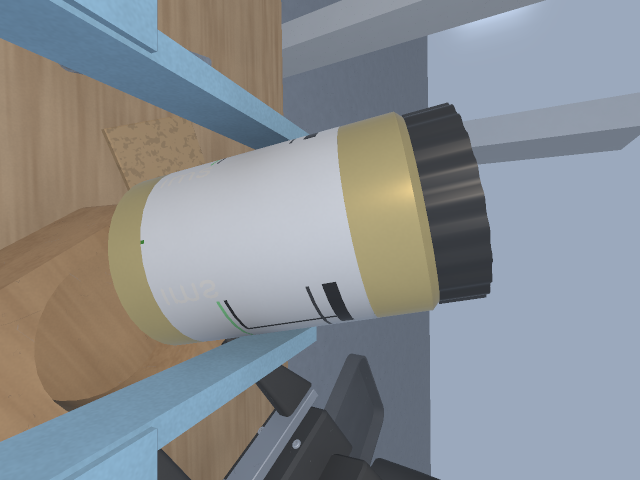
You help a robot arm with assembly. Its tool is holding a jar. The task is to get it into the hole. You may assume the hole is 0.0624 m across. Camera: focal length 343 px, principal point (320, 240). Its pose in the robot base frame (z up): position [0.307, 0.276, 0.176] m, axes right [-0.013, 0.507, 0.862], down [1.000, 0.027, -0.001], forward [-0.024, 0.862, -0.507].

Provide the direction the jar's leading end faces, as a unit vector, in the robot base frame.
[0.20, -0.27, -0.94]
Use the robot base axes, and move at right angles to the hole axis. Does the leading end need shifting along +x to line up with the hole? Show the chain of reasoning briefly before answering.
Move toward the bottom of the picture ≈ 25.1 mm, along [0.97, -0.23, 0.00]
Move to the far side ≈ 3.6 mm, along [0.23, 0.97, 0.00]
x: 25.1 × 0.97 + 3.6 × 0.23 = 25.2 mm
So: Yes
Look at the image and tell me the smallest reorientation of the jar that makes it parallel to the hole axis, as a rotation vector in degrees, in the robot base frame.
[16, 12, 0]
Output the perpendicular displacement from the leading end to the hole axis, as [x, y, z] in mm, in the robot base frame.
[25.2, -2.1, 0.0]
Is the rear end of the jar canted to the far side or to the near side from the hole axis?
Far side
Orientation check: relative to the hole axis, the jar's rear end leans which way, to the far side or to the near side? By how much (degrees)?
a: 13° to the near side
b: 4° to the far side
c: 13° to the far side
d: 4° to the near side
c
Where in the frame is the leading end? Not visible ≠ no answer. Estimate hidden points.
(173, 261)
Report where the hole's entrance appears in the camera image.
(136, 327)
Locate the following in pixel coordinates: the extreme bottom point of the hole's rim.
(114, 417)
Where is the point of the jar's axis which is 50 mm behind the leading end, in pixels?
(305, 233)
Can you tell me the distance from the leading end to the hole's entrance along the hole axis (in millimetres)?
17.6 mm
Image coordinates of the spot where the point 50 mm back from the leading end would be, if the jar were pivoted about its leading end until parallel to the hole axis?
(287, 266)
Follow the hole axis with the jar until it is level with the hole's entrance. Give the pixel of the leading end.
(143, 259)
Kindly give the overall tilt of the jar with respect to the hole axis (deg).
20°
